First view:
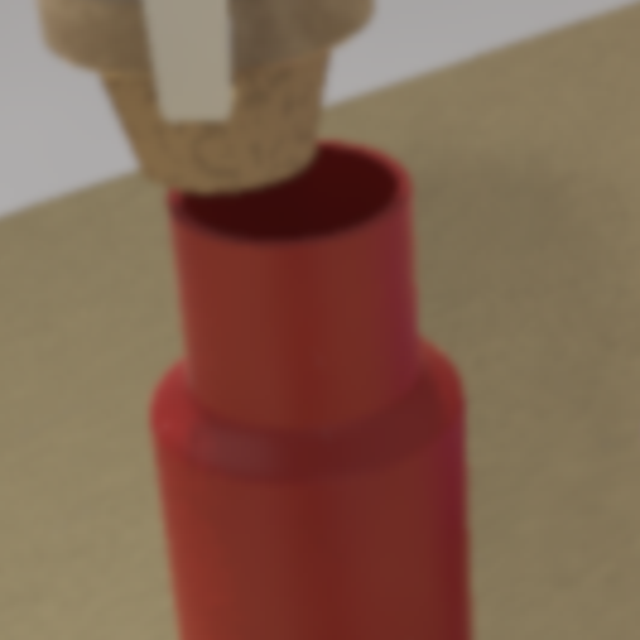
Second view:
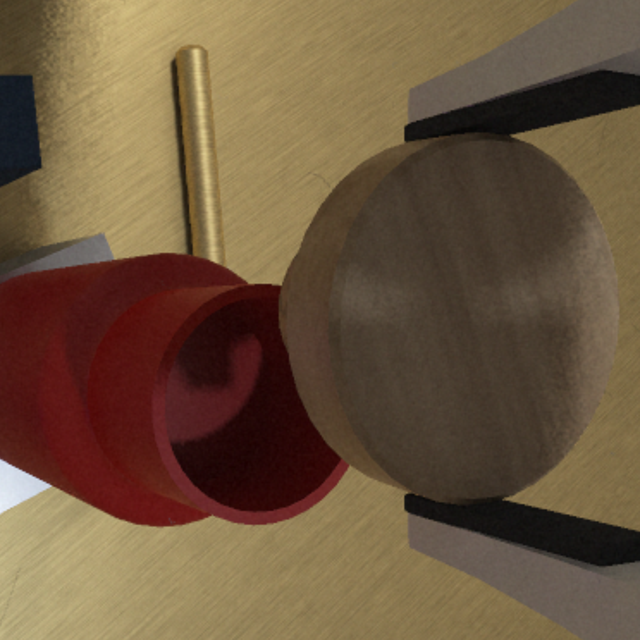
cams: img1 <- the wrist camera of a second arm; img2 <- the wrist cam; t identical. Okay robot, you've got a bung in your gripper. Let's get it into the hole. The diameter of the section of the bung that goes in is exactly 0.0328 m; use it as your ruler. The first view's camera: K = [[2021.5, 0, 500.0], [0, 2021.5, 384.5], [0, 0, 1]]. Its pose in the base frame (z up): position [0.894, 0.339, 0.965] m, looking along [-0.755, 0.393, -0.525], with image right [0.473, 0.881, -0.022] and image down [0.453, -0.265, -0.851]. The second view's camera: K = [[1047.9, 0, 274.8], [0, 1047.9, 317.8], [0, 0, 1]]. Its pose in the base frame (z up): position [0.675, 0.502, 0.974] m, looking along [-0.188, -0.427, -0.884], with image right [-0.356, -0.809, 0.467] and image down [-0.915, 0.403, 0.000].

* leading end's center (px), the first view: [227, 156]
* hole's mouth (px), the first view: [289, 190]
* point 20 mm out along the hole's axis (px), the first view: [279, 67]
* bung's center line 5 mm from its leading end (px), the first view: [223, 124]
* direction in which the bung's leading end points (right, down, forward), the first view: [0.05, 0.88, 0.48]
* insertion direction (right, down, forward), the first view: [0.02, 0.85, 0.52]
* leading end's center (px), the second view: [351, 308]
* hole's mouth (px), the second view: [265, 404]
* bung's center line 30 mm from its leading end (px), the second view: [485, 320]
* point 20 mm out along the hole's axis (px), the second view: [331, 414]
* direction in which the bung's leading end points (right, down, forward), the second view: [-0.49, -0.06, 0.87]
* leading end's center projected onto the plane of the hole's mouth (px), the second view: [308, 308]
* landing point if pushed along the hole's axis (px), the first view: [235, 237]
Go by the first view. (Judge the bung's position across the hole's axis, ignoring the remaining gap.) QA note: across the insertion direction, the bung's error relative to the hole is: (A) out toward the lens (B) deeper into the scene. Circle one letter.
A
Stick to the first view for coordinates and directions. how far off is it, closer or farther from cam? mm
closer, 14.3 mm
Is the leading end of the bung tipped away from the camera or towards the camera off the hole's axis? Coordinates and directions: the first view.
towards
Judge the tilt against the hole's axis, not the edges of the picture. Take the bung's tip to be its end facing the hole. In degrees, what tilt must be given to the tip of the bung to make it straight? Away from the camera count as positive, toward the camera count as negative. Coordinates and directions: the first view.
+3°
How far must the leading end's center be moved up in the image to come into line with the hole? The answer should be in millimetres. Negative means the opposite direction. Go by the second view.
-15.4
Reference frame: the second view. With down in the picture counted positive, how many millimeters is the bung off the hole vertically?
-15.4 mm
